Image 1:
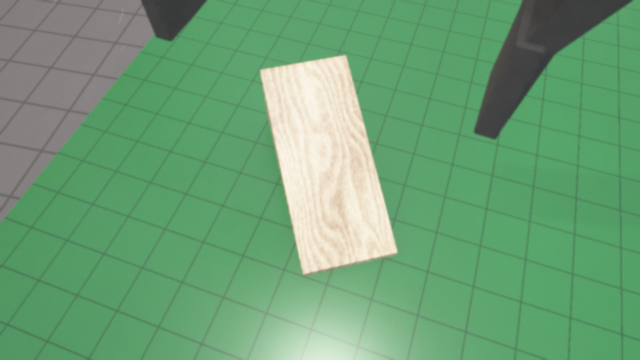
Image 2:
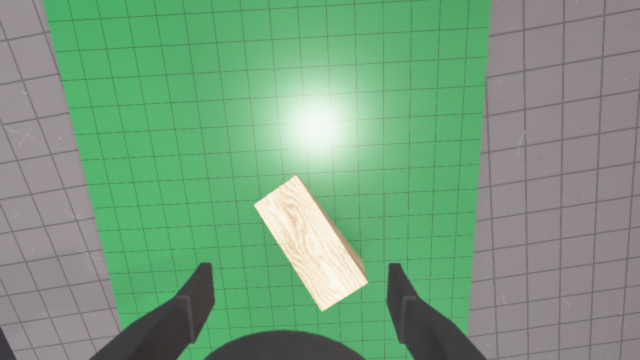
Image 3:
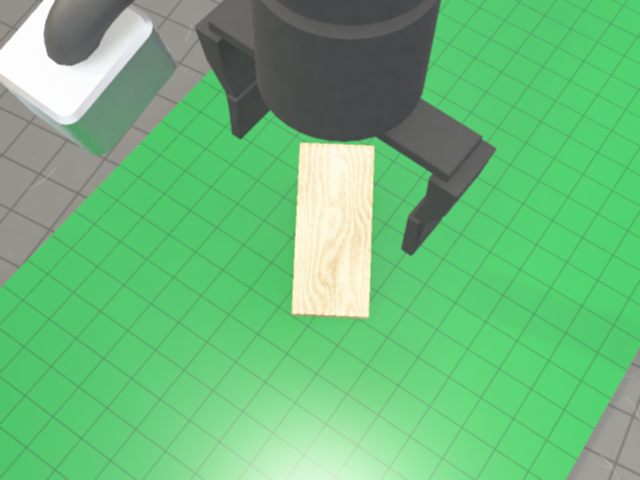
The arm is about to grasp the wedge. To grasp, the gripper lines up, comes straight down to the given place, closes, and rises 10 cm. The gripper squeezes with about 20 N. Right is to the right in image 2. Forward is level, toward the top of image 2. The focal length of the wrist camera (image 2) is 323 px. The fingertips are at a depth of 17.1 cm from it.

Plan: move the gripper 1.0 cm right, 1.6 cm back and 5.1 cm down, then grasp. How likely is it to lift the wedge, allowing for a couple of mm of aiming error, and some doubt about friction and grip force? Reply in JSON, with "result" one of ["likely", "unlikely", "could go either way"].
{"result": "unlikely"}
